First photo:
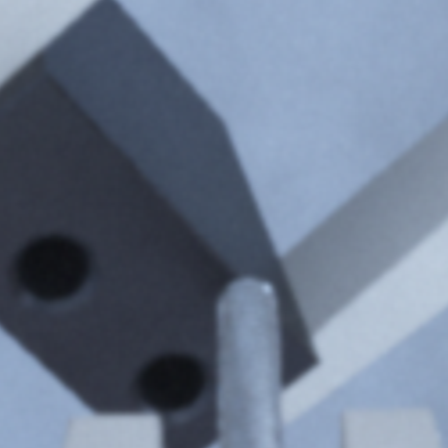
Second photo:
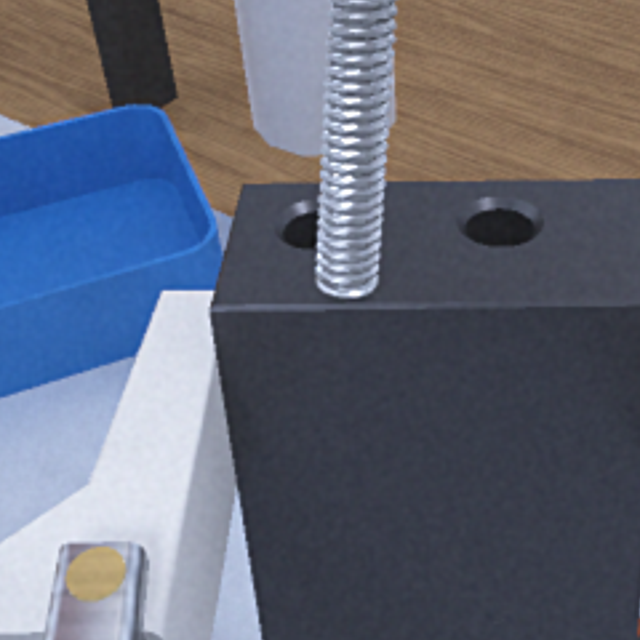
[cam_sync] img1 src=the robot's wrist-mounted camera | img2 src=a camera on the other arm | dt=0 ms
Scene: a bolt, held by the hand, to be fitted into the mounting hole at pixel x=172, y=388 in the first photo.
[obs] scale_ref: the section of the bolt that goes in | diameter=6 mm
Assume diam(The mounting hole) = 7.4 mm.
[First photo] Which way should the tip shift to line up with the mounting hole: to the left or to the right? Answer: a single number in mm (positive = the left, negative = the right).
10.2

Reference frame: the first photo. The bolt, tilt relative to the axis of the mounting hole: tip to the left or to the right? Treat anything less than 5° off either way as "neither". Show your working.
Tip at [247, 302]
20 mm back along its center line: [250, 413]
If it were straight, that would be at [285, 411]
The difference has a component of 34.5 px to the left
At about 10.85 px/mm, that's 34.5 / 10.85 = 3.2 mm
Its back end leans asin(3.2 / 20) = 9° that way, so its tip points to the right
=> right

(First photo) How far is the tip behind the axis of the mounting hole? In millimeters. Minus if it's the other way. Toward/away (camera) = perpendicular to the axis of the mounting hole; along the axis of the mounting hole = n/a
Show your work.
The first photo: tip at [247, 302], mounting hole at [172, 388]
The second photo: tip at [346, 283], mounting hole at [317, 223]
Let g be the gap along the axis, d the offset away from the first photo's camera, and s the offset to the right in the first photo
s ≈ 10.2 mm
In the first photo it looks -6.7 mm out along the axis: 0.56 g + 0.83 d - 0.05 s = -6.7
In the second photo it looks -5.9 mm out along the axis: 0.82 g + 0.31 d - 0.48 s = -5.9
Solving: g = 2.1 mm, d = -8.9 mm
=> -8.9
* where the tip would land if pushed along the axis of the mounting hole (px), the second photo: [347, 301]
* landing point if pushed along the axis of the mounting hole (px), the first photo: [244, 291]

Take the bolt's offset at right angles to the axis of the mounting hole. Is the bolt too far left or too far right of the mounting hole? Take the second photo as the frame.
right

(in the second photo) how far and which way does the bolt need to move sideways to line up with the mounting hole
2.4 mm left
